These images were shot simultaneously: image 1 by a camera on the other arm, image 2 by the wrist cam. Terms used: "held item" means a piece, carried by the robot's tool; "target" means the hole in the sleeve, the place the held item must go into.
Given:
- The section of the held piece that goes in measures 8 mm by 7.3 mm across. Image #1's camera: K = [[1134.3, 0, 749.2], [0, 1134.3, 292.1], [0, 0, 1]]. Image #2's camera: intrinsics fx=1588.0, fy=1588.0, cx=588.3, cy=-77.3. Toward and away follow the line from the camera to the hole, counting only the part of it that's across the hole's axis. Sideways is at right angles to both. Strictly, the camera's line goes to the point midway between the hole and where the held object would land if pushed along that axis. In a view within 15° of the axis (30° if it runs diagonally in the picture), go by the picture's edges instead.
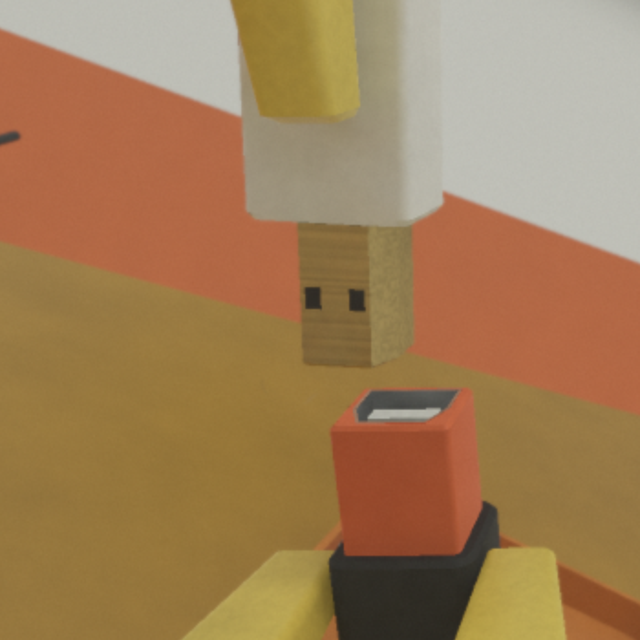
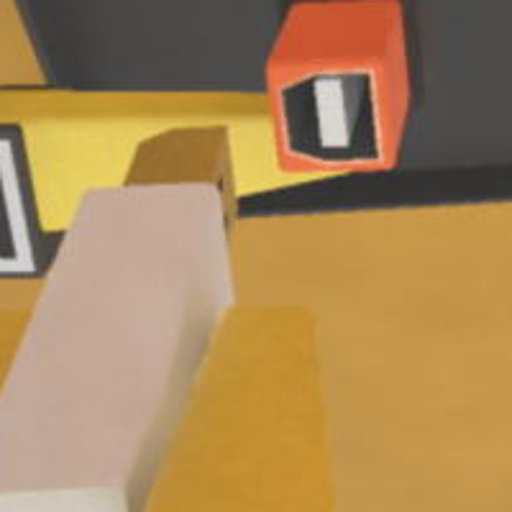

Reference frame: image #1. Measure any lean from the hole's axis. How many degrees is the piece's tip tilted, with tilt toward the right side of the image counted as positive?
-4°

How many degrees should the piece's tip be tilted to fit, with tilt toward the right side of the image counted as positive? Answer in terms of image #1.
4°

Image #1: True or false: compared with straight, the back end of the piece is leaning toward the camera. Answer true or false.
false

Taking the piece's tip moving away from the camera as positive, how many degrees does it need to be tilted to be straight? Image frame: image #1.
2°

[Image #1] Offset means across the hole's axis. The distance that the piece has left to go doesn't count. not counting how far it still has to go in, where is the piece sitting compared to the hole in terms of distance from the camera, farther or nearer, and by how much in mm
nearer, 10 mm

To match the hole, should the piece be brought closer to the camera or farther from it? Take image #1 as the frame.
Farther

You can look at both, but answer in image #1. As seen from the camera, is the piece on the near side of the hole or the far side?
near

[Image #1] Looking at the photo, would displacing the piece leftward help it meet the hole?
No
